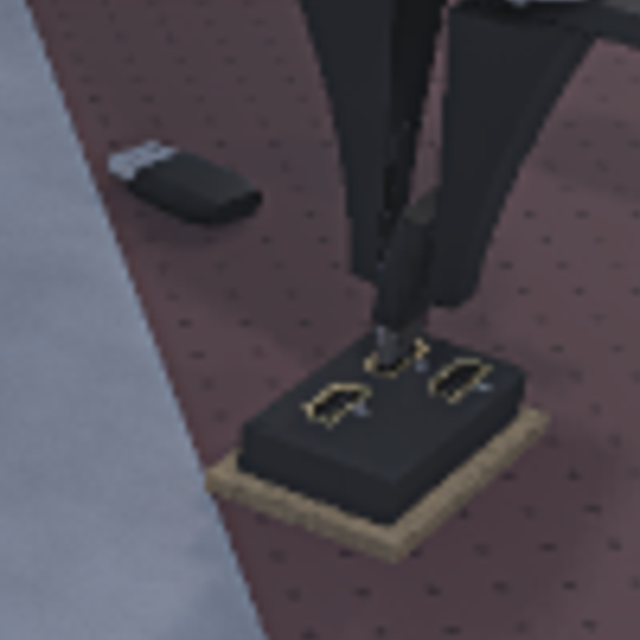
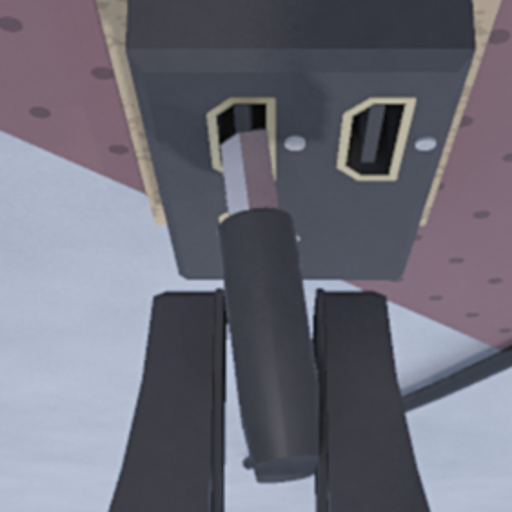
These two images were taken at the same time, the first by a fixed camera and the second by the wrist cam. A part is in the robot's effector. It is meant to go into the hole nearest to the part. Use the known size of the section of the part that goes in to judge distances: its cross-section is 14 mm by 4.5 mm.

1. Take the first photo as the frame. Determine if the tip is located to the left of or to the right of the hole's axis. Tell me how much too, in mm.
left, 0.1 mm
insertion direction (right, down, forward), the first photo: [-0.09, 0.89, 0.45]
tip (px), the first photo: [395, 348]
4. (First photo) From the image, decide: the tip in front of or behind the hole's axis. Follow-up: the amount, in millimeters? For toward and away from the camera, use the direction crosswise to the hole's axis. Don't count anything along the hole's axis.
in front, 0.7 mm
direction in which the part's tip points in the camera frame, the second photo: [-0.13, -0.96, 0.25]
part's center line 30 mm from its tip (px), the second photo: [284, 456]
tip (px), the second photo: [245, 163]
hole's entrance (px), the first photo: [395, 356]
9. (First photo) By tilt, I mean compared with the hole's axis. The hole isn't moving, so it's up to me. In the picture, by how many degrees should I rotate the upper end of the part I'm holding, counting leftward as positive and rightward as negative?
6°
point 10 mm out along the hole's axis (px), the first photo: [401, 308]
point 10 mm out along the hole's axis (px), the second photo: [241, 232]
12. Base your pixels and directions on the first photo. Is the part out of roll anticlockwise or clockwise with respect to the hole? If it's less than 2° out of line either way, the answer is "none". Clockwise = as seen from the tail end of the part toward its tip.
none
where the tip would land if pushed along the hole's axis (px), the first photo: [394, 358]
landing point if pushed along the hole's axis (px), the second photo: [245, 145]
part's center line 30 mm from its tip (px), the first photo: [430, 210]
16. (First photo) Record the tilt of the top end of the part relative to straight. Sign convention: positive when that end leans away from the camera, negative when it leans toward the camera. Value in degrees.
-5°
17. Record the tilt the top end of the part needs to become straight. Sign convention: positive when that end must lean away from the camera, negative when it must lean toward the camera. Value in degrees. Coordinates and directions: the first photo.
5°
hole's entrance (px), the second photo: [242, 141]
